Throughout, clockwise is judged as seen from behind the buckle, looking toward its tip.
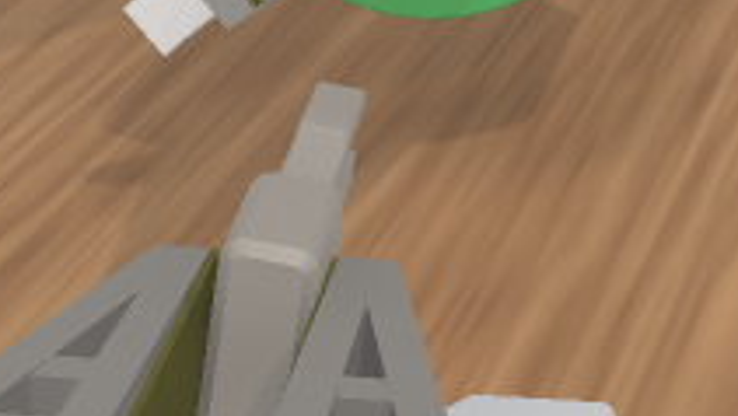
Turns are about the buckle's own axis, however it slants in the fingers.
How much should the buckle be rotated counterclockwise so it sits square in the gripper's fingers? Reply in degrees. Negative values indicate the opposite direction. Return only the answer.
8
